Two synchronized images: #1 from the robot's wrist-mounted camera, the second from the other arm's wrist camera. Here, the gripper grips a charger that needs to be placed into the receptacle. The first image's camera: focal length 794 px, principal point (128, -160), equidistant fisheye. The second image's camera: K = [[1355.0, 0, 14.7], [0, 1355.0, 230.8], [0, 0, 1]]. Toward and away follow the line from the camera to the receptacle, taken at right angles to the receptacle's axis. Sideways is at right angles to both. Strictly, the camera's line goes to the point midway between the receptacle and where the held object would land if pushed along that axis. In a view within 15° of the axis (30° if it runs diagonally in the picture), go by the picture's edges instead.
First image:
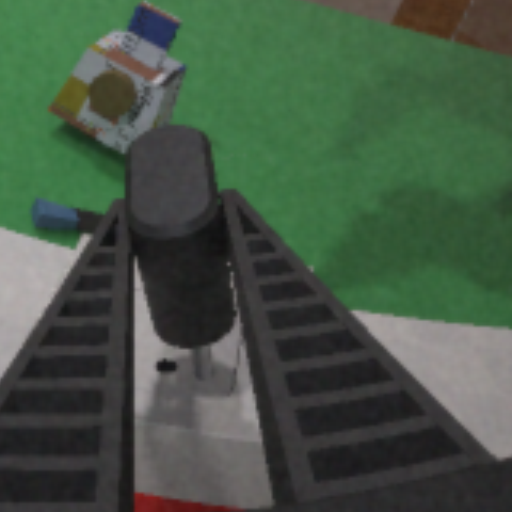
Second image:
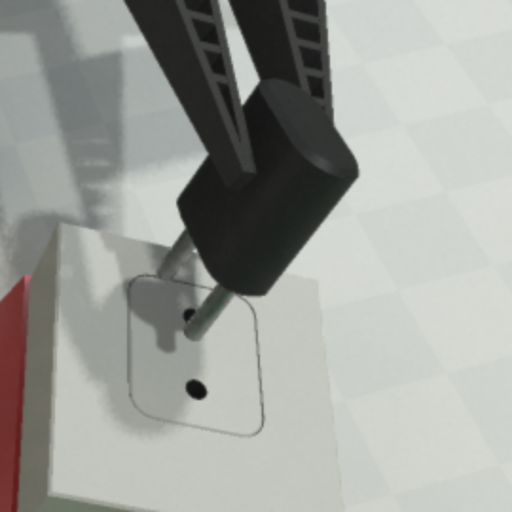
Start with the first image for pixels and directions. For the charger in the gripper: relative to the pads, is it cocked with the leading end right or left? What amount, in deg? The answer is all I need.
right, 5°

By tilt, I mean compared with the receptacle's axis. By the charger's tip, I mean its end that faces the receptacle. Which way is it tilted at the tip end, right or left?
right

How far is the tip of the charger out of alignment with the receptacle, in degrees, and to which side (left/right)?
12 degrees, right

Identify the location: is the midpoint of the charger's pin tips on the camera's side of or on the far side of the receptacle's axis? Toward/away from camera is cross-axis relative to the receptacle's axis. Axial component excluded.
camera's side

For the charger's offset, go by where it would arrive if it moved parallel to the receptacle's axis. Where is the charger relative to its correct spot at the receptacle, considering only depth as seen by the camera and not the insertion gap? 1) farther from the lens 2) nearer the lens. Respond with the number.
2

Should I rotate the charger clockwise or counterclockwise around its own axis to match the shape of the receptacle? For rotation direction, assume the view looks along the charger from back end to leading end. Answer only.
clockwise

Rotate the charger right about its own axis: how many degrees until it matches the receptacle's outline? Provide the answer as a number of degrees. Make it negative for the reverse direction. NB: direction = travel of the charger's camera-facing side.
-12

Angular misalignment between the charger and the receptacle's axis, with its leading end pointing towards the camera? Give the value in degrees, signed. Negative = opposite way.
-14

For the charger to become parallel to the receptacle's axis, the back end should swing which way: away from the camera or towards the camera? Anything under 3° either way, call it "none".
away

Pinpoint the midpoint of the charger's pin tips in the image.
(202, 340)

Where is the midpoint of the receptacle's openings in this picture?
(173, 341)

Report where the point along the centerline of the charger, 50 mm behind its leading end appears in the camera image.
(169, 176)

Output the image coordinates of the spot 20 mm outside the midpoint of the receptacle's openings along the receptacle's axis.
(182, 273)

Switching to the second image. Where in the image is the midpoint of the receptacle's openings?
(194, 352)

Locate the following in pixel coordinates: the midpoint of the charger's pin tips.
(176, 304)

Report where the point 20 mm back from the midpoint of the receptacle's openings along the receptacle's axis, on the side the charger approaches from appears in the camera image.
(231, 300)

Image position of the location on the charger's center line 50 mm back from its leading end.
(308, 127)

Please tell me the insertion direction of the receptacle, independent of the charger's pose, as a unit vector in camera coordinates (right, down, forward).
[-0.27, 0.61, 0.75]

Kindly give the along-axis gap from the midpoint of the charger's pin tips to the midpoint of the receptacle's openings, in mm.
7 mm

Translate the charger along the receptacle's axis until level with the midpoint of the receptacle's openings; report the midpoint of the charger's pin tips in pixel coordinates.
(165, 322)

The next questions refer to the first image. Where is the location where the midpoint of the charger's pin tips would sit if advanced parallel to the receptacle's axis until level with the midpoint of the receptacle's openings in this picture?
(198, 362)

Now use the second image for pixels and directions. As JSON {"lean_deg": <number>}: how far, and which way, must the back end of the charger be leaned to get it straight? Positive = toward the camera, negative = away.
{"lean_deg": 19}

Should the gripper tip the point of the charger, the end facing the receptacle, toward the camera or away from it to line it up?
Away from it

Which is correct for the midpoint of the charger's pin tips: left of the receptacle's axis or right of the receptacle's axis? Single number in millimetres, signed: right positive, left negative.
-9

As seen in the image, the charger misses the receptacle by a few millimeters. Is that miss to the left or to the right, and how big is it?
To the left, 9 mm
